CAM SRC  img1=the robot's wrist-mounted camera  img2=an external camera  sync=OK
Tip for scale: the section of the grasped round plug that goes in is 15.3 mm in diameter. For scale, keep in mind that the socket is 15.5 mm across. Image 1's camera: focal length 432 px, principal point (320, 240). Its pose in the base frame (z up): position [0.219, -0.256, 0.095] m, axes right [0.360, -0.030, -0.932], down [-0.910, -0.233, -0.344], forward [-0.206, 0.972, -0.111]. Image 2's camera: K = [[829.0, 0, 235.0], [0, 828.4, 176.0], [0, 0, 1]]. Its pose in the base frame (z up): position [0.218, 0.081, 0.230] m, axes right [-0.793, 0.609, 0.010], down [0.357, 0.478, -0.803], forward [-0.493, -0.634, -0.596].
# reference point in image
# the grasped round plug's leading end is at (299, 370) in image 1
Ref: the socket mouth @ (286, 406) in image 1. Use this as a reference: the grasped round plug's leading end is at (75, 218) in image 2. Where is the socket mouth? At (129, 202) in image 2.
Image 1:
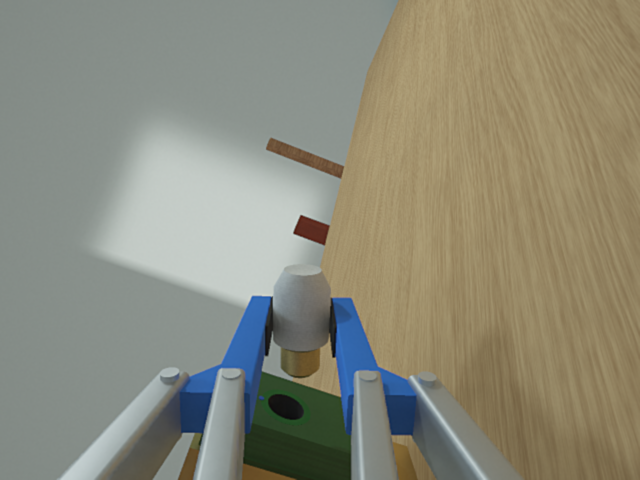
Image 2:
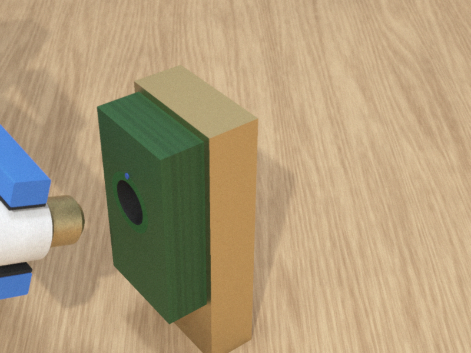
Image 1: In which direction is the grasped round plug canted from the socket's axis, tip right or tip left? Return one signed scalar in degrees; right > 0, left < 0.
19
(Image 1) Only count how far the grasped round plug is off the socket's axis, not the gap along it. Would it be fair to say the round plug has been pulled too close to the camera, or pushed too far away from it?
pulled
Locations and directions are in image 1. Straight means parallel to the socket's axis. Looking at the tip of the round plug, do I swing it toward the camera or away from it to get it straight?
Toward
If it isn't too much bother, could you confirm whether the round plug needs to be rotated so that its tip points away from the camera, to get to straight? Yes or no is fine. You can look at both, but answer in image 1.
No
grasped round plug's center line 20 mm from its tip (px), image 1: (301, 323)
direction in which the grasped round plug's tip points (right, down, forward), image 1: [-0.04, 0.97, 0.23]
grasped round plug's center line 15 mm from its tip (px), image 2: (31, 224)
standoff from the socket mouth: 18 mm
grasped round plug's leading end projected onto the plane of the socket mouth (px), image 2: (125, 197)
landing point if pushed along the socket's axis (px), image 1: (283, 409)
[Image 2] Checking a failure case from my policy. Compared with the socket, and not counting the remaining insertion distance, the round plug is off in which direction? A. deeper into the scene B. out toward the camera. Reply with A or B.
A
